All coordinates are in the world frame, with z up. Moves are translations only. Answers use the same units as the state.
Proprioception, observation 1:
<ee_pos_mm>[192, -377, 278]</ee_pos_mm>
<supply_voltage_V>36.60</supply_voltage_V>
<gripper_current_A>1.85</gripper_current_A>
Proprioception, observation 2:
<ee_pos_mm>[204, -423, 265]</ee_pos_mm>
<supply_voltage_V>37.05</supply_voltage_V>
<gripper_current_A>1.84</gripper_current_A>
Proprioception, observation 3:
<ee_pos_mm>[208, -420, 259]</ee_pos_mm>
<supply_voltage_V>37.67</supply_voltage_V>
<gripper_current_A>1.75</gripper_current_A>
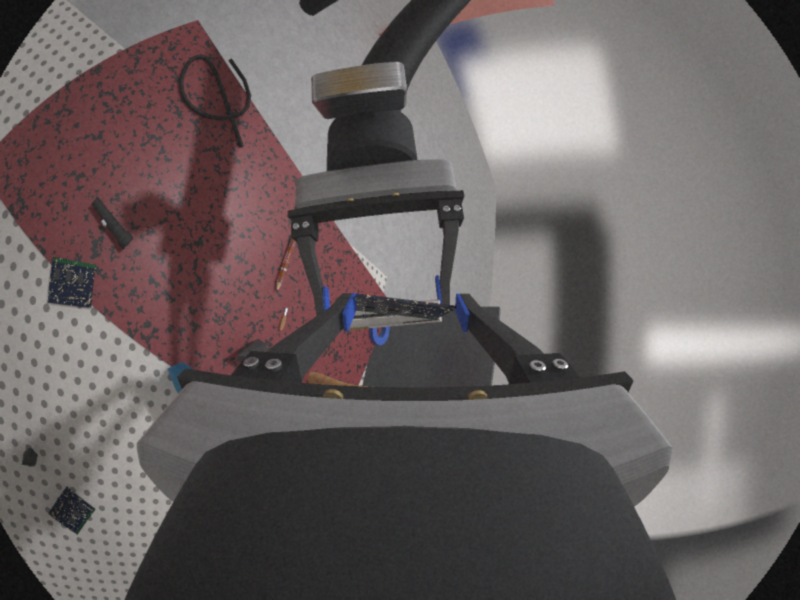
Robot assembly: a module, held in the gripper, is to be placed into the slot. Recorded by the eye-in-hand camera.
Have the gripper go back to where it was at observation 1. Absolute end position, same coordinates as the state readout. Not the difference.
[192, -377, 278]
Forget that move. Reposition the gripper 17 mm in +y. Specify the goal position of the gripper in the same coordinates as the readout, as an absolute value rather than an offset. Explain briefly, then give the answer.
Now at [208, -420, 259]
Move by [0, 17, 0]
x: 208 + 0 = 208
y: -420 + 17 = -403
z: 259 + 0 = 259
Final answer: [208, -403, 259]
